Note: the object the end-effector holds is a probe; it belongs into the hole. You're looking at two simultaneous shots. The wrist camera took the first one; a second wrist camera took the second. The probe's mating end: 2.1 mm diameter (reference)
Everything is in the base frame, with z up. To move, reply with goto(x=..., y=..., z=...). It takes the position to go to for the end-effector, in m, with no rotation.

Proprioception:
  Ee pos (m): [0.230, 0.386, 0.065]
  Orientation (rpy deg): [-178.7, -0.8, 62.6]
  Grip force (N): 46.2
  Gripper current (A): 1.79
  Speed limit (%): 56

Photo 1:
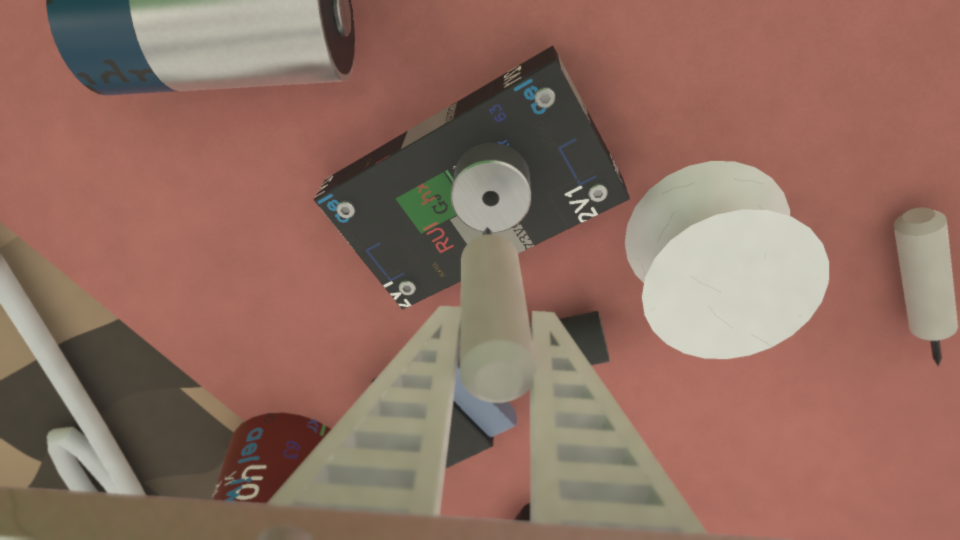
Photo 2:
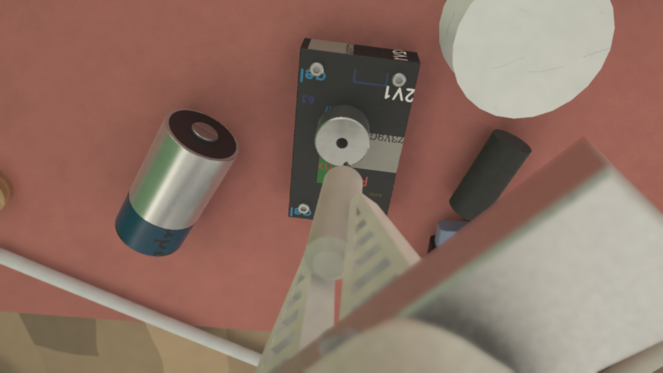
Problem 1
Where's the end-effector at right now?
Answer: [0.230, 0.386, 0.065]
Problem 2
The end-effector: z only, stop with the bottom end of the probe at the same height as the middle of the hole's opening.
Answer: goto(x=0.230, y=0.386, z=0.057)
